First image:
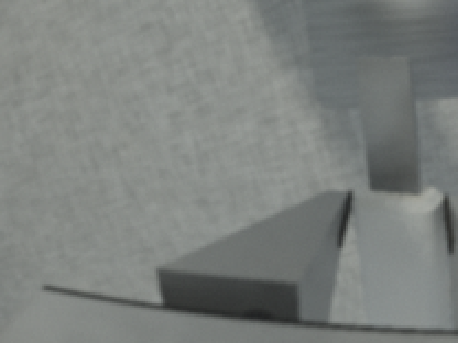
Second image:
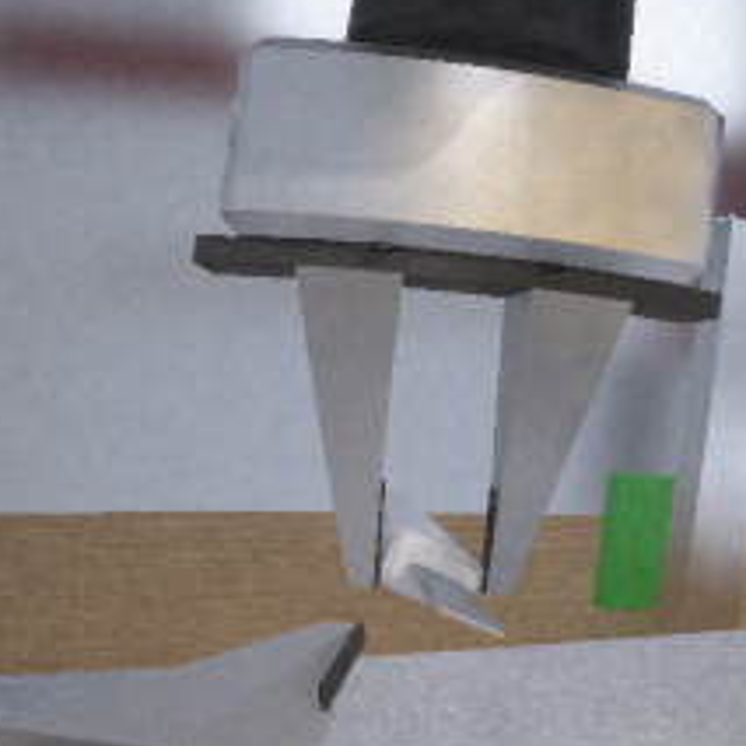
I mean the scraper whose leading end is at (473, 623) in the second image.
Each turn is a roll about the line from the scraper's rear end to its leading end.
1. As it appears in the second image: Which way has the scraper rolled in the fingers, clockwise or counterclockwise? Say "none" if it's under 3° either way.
clockwise
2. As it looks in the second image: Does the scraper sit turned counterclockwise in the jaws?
no
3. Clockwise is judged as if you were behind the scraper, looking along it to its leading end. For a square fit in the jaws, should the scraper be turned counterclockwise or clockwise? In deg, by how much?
clockwise, 21°
